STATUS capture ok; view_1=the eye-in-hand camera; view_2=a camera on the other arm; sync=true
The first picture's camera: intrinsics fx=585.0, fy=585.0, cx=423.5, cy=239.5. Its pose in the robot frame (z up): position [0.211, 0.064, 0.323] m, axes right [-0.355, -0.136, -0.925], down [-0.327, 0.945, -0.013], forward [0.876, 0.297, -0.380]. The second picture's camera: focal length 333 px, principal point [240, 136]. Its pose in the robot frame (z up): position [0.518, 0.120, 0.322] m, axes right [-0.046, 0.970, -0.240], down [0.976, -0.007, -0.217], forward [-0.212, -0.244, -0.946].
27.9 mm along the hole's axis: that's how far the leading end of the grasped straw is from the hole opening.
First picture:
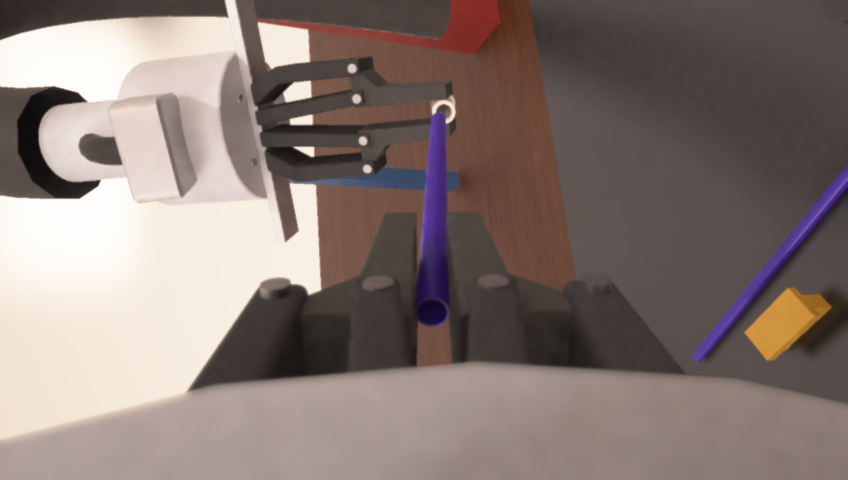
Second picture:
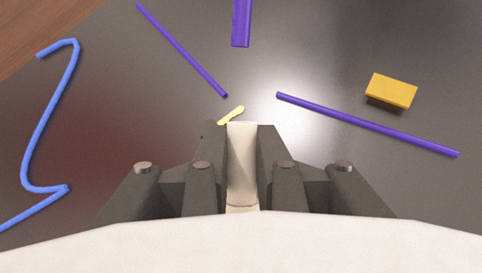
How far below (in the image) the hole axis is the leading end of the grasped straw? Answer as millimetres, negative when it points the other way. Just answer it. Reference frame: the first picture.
-0.6
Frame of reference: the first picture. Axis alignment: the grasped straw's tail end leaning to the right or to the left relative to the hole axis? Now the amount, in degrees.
2 degrees left
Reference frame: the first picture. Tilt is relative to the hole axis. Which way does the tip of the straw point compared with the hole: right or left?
Right
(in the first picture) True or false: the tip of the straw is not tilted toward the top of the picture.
False
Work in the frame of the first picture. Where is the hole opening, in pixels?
[443, 112]
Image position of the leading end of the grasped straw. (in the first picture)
[438, 119]
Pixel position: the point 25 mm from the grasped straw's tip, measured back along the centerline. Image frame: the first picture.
[438, 132]
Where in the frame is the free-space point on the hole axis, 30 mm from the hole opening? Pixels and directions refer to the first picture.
[446, 121]
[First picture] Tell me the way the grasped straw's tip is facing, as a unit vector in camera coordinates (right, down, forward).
[0.03, -0.41, 0.91]
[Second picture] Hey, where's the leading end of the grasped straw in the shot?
[239, 46]
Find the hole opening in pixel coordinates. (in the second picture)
[242, 122]
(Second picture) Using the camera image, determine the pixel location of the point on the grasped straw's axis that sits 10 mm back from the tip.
[241, 17]
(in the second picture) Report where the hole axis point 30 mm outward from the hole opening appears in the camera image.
[242, 41]
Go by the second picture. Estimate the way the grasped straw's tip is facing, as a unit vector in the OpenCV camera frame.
[-0.07, 0.98, 0.18]
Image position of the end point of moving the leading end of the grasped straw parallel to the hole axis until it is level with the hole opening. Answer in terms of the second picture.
[239, 123]
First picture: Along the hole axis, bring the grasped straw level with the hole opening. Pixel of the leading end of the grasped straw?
[437, 111]
